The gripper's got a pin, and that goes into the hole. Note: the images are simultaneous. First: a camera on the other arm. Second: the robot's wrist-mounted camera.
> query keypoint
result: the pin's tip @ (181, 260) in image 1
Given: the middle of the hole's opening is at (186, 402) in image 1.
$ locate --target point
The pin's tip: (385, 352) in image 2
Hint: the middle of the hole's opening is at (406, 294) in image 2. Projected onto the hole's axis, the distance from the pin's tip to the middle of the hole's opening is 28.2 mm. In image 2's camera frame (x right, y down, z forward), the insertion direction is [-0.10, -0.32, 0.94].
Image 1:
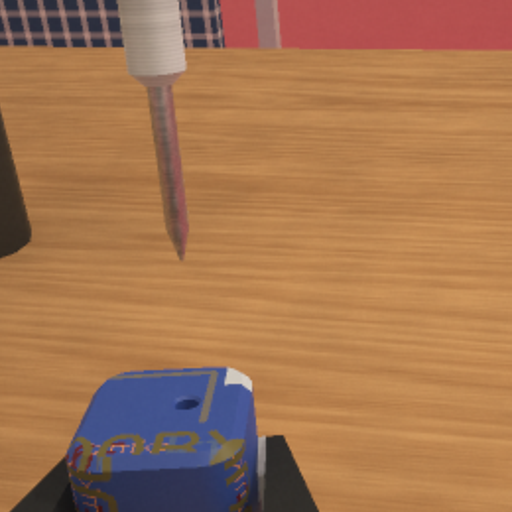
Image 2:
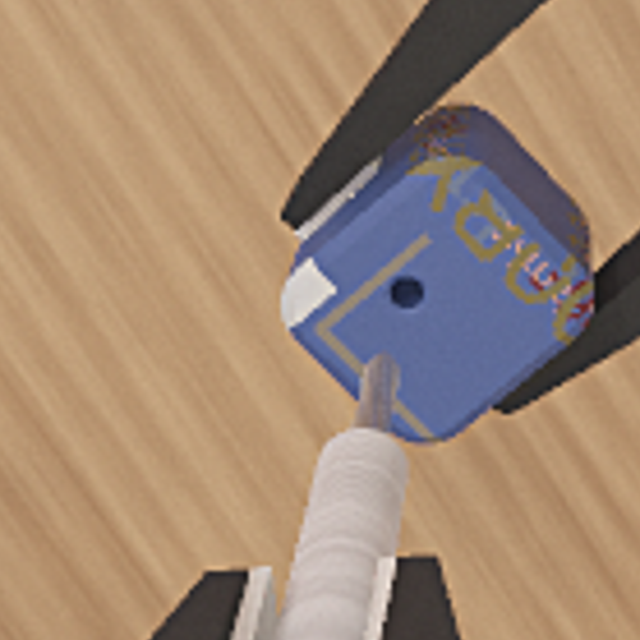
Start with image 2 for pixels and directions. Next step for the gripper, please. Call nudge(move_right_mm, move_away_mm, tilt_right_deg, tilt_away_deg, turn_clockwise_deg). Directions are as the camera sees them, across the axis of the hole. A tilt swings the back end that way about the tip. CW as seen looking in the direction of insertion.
nudge(1.1, 3.3, 0, 0, 0)
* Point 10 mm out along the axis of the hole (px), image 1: (179, 353)
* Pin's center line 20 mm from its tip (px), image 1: (166, 142)
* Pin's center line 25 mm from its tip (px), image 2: (367, 443)
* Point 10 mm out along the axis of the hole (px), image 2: (401, 323)
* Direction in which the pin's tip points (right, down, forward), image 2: [-0.10, -0.32, 0.94]
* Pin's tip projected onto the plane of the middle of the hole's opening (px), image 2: (402, 269)
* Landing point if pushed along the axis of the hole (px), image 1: (201, 406)

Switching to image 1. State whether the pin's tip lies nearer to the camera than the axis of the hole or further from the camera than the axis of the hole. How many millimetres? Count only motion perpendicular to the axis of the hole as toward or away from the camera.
Nearer, 2.4 mm

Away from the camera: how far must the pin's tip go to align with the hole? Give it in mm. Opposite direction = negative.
2.4
